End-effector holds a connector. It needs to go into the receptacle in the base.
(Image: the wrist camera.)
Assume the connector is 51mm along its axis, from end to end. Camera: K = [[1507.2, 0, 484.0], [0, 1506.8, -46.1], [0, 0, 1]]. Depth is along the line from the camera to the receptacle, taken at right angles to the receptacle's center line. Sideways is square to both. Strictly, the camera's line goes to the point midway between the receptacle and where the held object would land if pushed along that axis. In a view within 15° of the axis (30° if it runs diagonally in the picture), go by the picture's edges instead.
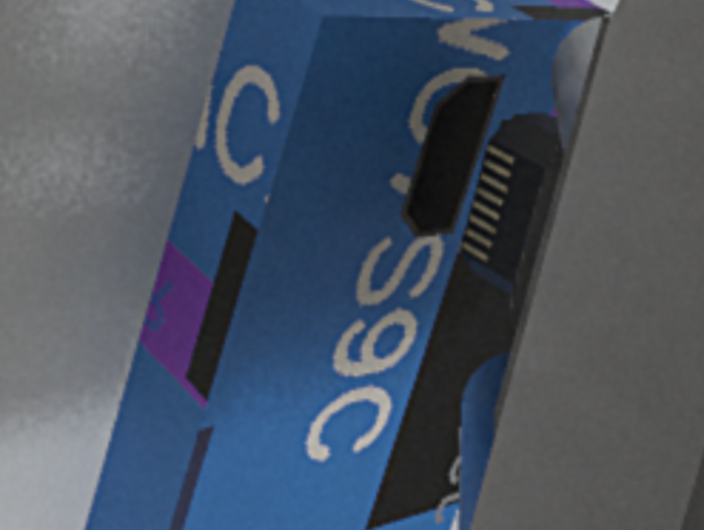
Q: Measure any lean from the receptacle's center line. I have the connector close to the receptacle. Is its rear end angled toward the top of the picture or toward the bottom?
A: Top
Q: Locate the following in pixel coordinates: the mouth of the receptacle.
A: (448, 157)
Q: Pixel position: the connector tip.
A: (497, 192)
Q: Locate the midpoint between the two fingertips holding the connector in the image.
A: (612, 250)
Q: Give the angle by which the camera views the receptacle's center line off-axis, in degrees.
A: 52
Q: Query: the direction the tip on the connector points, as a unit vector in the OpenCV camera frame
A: [-0.70, -0.29, 0.65]
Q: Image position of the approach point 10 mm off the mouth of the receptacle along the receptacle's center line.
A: (512, 202)
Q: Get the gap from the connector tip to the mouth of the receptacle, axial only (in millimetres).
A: 7.7
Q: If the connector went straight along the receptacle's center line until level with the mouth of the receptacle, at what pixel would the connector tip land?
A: (448, 157)
